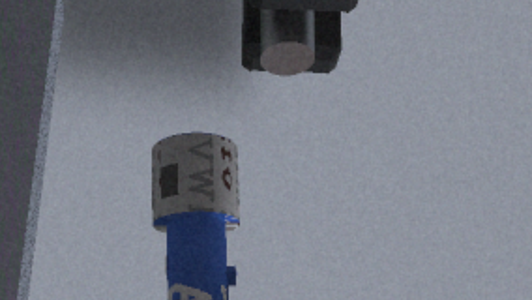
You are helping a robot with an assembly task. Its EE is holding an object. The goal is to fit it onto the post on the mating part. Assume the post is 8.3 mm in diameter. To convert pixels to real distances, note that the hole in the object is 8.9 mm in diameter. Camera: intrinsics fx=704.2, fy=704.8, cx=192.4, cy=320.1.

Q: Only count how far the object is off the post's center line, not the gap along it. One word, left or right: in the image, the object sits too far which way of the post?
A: left
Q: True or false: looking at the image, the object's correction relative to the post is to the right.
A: True
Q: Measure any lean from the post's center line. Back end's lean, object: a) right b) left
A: a
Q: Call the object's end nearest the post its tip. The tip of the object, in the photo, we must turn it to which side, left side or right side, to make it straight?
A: right
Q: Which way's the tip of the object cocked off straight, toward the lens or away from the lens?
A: Toward
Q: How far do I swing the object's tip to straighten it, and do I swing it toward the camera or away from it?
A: 7°, away from the camera
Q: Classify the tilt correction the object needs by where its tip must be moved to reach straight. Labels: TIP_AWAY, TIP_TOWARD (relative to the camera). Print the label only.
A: TIP_AWAY
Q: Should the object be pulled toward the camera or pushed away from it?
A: pulled
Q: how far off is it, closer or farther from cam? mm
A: farther, 25.4 mm
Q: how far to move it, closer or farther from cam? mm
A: closer, 25.4 mm
